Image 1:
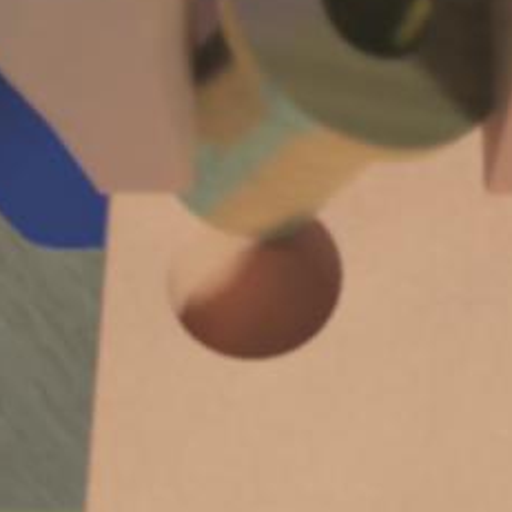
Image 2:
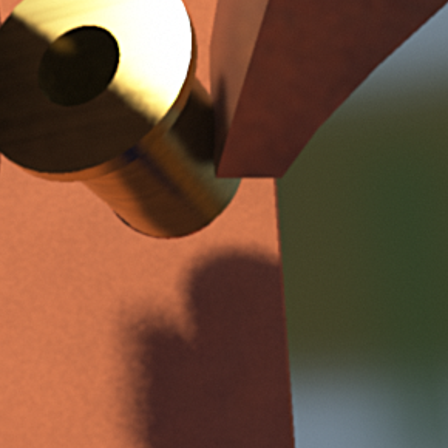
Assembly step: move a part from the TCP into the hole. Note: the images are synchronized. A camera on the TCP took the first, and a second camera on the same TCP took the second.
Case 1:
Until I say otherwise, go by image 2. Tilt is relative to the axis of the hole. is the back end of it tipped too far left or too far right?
left
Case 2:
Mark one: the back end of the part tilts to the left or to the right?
left
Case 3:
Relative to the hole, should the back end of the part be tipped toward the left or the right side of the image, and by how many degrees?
Toward the right side, 24 degrees
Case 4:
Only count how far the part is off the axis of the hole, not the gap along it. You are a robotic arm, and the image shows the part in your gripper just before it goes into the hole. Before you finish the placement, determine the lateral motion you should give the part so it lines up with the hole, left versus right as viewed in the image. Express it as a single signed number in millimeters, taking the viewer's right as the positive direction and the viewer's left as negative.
-1 mm
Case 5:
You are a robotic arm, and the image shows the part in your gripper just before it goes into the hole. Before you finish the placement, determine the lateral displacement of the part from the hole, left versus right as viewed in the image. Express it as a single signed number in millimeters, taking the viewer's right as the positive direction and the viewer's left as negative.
+1 mm
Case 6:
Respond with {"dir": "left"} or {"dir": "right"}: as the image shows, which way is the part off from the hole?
{"dir": "right"}
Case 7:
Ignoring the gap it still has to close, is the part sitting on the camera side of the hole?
Yes
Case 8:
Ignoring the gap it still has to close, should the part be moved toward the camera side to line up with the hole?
No
